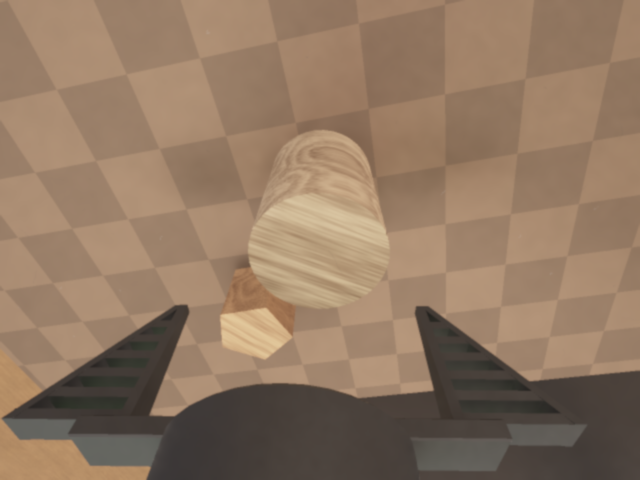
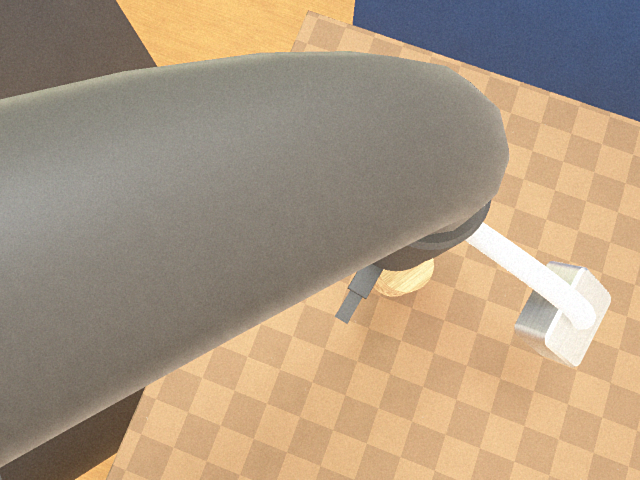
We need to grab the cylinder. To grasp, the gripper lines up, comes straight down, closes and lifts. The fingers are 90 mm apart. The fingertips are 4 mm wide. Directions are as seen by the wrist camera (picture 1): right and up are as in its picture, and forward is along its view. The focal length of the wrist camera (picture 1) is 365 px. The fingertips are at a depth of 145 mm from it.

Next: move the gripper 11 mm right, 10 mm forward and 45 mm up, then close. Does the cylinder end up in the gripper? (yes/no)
yes
